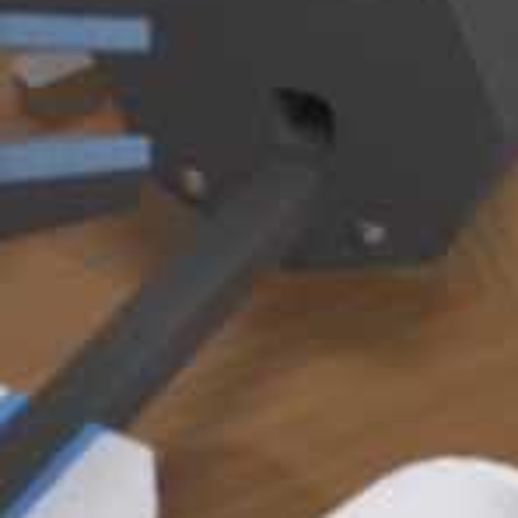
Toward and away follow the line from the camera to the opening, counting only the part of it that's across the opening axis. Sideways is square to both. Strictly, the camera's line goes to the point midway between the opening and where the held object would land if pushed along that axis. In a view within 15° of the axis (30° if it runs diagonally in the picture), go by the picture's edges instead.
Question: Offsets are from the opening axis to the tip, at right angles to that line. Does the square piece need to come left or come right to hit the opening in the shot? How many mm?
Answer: Left, 5 mm
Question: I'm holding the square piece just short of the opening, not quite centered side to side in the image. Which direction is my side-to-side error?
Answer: Rightward.
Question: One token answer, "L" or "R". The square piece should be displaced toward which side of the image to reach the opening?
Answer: L
